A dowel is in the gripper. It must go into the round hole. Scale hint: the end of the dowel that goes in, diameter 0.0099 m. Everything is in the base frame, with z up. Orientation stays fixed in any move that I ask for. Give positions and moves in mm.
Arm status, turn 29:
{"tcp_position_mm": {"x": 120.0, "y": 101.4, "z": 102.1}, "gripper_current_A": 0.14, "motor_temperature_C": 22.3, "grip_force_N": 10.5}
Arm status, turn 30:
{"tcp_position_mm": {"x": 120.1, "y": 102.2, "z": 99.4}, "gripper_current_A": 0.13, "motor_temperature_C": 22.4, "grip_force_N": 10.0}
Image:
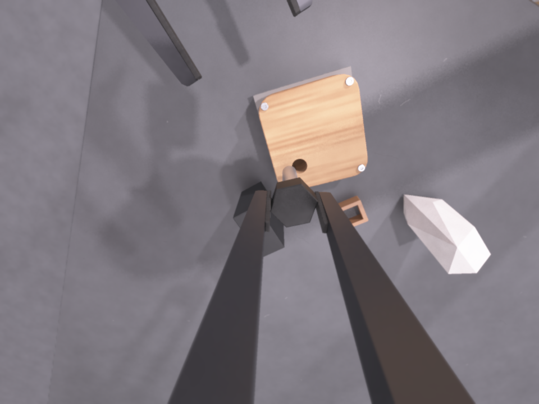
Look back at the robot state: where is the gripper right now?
{"x": 120.1, "y": 102.2, "z": 99.4}
